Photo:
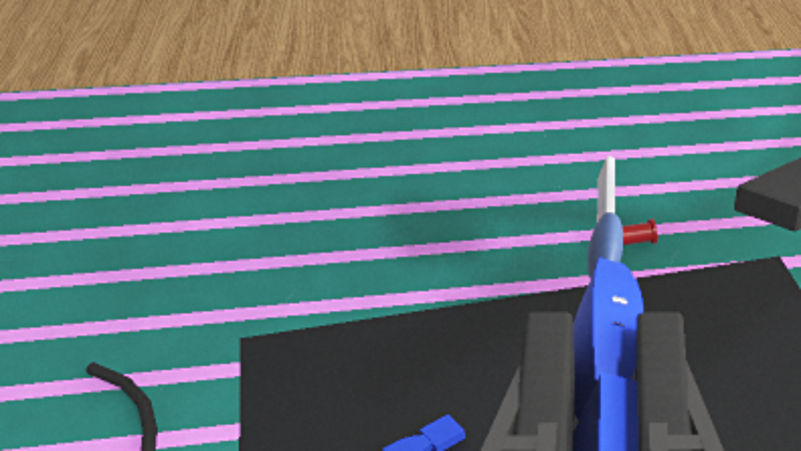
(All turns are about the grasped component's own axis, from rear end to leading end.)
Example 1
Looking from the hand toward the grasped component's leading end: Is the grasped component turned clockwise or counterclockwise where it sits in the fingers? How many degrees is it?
Clockwise, 19°
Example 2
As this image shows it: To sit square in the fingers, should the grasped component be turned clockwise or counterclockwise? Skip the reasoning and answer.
Counterclockwise
